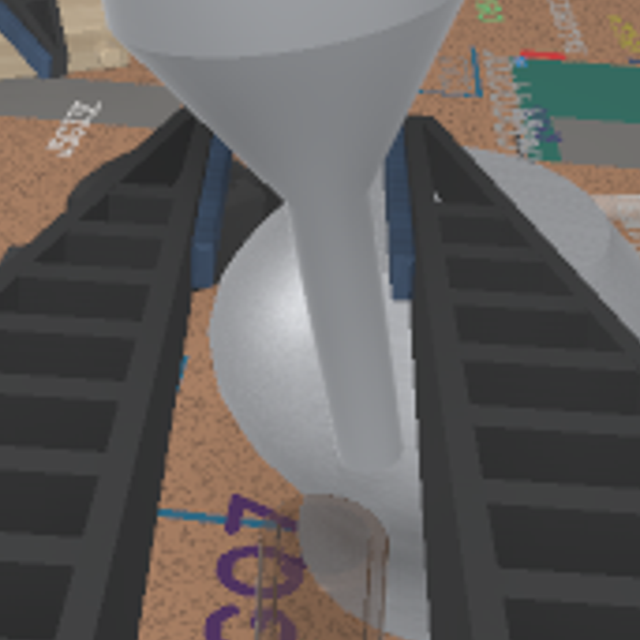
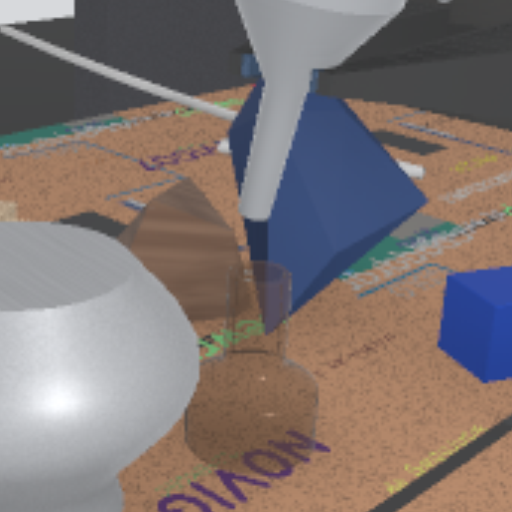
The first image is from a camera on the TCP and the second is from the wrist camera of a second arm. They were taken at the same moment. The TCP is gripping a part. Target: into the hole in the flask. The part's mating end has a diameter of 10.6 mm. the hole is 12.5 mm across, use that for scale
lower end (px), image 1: (370, 448)
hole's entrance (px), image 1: (324, 537)
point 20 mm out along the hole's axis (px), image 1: (331, 396)
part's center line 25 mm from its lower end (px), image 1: (339, 267)
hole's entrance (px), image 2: (260, 272)
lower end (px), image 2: (253, 212)
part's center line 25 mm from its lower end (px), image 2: (276, 124)
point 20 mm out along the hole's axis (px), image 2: (265, 199)
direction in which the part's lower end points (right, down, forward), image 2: [-0.22, 0.85, 0.48]
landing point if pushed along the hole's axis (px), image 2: (250, 264)
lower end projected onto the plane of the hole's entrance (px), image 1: (364, 552)
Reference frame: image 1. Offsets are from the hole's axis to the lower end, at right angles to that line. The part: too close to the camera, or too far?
Too close
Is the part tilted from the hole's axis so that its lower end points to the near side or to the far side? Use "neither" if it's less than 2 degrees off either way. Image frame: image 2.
far side
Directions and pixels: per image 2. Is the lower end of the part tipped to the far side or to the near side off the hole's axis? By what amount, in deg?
far side, 6.3 degrees
